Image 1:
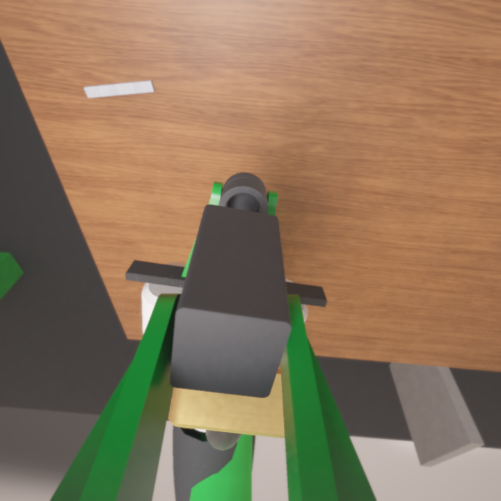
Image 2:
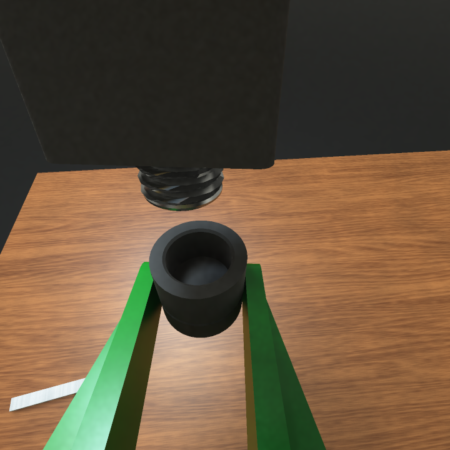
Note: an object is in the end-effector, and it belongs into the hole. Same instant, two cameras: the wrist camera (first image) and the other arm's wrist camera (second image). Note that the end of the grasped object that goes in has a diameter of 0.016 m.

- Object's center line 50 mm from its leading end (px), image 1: [231, 300]
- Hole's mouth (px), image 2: [198, 254]
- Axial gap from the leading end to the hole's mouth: 21.9 mm

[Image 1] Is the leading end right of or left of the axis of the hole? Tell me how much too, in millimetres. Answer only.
Left, 1.7 mm
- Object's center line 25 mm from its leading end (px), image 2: [167, 29]
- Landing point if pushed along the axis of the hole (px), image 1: [239, 211]
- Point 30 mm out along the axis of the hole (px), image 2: [188, 149]

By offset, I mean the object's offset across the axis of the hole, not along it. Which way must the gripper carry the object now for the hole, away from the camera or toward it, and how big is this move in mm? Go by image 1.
Toward the camera, 0.8 mm.
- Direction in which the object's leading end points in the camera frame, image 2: [-0.02, 0.77, 0.64]

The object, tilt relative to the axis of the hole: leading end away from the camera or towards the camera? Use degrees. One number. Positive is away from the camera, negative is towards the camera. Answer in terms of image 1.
6

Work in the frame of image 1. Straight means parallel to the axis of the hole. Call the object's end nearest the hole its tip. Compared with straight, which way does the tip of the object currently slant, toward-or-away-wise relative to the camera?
Away from the camera
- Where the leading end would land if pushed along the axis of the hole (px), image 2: [192, 257]
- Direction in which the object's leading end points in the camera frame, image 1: [-0.01, -0.45, 0.89]
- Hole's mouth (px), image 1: [243, 210]
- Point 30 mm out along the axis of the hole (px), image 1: [240, 240]
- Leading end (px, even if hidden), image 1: [237, 232]
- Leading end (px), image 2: [183, 189]

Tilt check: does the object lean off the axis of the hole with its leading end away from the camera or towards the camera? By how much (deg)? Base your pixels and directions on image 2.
Towards, 6°

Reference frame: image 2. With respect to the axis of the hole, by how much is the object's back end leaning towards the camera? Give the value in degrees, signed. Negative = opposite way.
-6

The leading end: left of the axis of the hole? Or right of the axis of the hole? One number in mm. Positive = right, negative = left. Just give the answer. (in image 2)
-1.8

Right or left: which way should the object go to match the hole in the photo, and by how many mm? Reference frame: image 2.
Right, 1.8 mm
